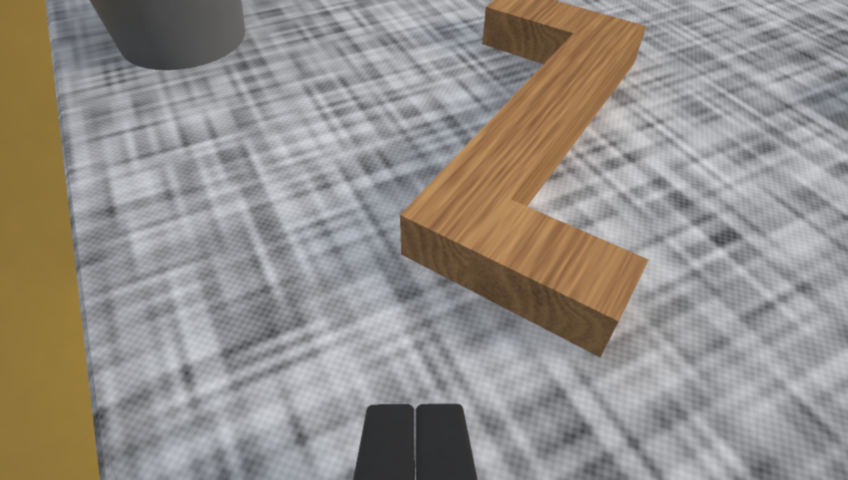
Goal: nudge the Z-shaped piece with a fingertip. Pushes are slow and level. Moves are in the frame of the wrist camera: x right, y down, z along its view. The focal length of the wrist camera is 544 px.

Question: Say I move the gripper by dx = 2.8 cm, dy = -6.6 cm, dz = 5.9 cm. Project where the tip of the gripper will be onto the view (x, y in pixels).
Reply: (506, 178)

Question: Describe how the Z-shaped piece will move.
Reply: It slides along with almost no turn.

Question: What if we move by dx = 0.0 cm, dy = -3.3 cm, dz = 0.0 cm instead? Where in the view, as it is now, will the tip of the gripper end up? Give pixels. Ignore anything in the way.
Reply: (415, 305)
